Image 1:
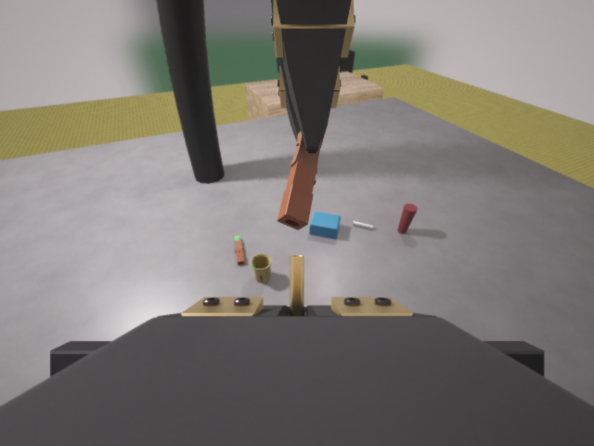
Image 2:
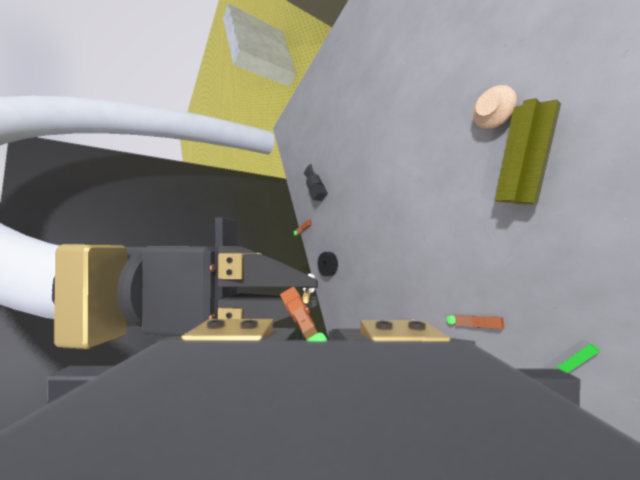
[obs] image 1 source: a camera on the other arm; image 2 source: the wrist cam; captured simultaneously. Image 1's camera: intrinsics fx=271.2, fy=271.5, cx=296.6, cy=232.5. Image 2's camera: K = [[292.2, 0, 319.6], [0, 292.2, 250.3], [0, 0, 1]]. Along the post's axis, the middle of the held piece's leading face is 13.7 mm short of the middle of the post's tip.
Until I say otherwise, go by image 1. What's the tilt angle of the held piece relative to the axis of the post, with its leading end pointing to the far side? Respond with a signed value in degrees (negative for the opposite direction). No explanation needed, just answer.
-16
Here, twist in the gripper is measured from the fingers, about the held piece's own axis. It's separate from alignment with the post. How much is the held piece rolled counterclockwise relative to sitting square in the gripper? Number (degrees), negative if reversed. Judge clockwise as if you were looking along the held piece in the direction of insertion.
27
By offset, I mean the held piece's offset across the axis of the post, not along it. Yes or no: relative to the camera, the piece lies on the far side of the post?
No
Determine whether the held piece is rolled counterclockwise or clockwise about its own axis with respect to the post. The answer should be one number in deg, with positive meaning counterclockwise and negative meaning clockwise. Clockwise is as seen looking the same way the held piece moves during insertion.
29
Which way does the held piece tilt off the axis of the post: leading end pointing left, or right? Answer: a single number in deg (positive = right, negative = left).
-11
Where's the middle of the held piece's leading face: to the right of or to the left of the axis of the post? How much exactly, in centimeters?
left, 0.22 cm
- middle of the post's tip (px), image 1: (297, 255)
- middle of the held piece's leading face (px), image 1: (292, 223)
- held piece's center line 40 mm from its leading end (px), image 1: (307, 153)
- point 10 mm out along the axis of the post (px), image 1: (297, 234)
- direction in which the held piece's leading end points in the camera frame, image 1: [-0.18, 0.89, -0.43]
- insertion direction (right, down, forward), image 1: [0.00, 0.99, -0.17]
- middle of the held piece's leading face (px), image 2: (291, 298)
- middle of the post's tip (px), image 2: (305, 298)
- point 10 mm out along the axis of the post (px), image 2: (305, 301)
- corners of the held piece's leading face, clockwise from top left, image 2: (279, 294), (293, 286), (303, 302), (289, 310)
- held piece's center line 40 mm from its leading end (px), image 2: (308, 329)
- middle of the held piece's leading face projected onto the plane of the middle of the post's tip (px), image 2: (293, 294)
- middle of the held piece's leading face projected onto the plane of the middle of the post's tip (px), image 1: (292, 254)
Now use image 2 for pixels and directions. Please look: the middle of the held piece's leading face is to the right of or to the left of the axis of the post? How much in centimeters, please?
left, 0.74 cm
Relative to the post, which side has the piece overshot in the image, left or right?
Left
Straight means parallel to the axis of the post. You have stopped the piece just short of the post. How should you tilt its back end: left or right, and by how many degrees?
Left, 16°
